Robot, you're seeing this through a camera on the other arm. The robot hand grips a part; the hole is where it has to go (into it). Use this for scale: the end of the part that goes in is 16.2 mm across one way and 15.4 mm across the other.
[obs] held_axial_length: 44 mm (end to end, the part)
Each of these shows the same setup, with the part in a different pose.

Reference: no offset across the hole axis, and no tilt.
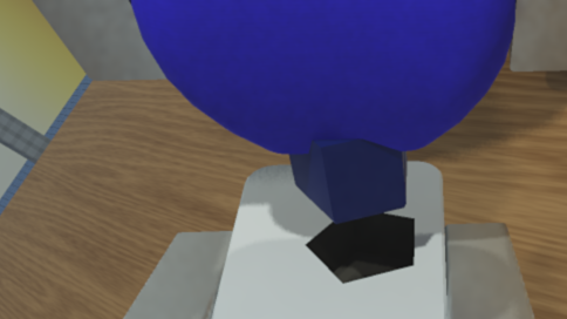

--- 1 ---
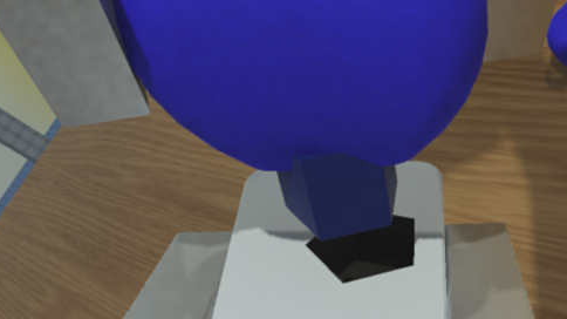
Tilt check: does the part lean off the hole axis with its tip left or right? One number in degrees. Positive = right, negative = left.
2
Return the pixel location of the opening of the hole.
[365, 242]
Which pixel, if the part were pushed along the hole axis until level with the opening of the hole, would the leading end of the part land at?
[353, 250]

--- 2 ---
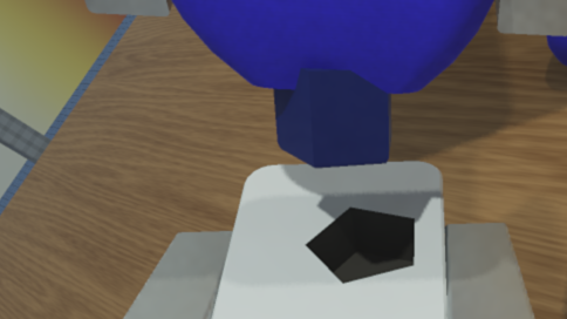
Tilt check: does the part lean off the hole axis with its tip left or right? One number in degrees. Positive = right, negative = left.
-6
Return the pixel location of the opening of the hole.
[365, 242]
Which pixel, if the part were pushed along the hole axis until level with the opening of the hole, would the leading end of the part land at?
[352, 229]

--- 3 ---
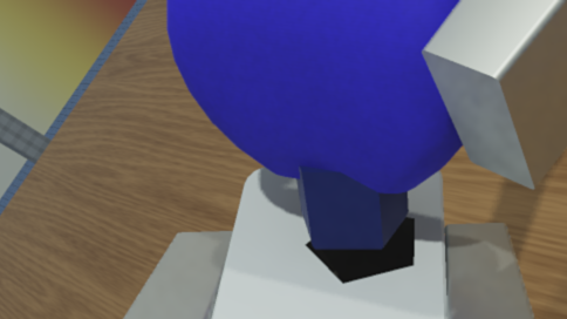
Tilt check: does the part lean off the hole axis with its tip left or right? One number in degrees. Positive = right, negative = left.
-2
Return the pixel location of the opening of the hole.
[365, 242]
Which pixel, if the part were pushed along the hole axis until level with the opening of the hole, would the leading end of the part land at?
[355, 234]
